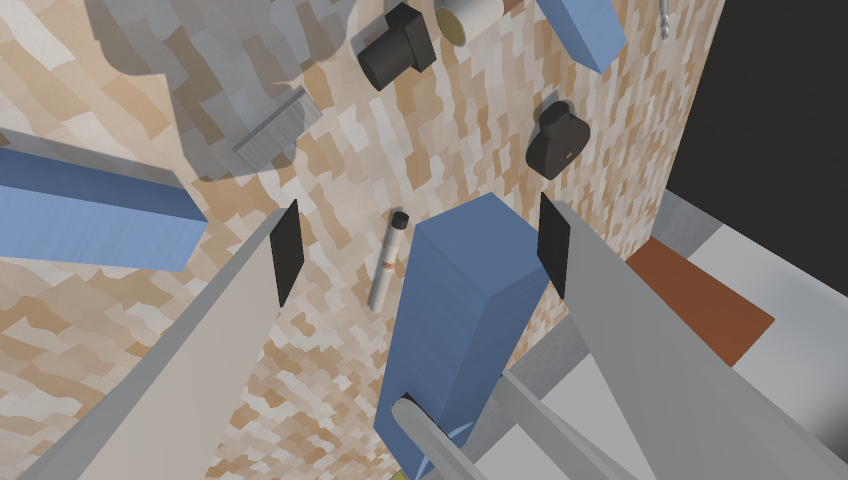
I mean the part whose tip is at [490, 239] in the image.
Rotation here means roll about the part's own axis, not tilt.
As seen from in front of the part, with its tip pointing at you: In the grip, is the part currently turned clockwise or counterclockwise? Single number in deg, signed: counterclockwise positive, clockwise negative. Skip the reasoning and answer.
-13
